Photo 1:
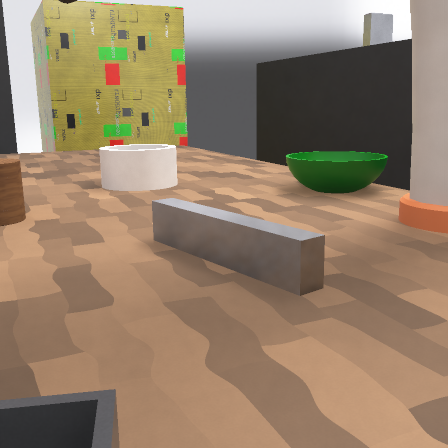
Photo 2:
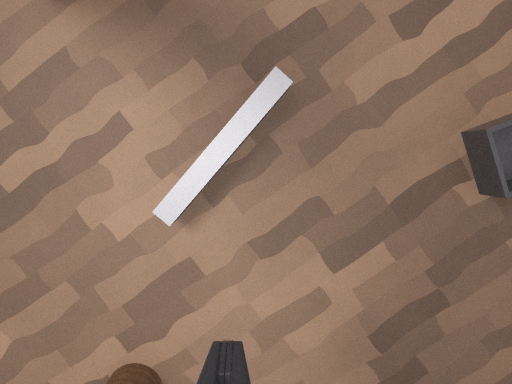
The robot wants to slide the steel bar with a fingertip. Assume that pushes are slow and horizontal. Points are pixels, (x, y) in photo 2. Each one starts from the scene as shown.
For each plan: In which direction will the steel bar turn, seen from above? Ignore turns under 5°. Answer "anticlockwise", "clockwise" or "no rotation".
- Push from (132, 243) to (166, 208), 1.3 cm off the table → no rotation
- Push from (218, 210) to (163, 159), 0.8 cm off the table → clockwise
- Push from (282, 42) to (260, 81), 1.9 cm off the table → no rotation
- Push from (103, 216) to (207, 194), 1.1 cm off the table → anticlockwise
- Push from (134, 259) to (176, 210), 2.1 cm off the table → no rotation
